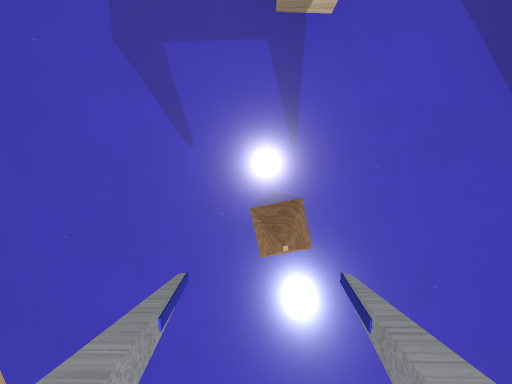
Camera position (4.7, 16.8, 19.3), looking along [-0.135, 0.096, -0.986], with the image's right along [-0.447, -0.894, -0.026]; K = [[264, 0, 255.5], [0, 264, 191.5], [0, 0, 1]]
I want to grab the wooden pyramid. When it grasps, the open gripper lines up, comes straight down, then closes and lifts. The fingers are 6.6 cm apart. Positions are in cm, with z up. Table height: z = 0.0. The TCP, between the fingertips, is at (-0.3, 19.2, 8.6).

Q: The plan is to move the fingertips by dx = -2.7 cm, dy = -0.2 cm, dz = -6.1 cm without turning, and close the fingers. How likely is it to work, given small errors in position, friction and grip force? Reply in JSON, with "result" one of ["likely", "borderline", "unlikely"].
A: {"result": "unlikely"}

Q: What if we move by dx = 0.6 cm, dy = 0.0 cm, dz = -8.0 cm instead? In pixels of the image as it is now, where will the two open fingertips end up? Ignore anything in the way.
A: (215, 217) and (305, 217)

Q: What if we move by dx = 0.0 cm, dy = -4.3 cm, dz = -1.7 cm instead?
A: (274, 224) and (412, 223)

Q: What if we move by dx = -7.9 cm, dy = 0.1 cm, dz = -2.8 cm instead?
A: (265, 368) and (379, 369)

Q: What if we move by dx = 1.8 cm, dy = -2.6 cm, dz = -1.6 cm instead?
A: (227, 206) and (366, 205)

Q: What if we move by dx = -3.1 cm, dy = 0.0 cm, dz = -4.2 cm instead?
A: (231, 286) and (340, 286)

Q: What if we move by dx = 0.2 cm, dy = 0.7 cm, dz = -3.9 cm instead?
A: (195, 246) and (308, 246)

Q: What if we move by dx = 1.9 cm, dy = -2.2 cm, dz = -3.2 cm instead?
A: (223, 202) and (346, 201)

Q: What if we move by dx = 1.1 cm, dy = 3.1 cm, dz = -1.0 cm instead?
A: (127, 274) and (264, 275)
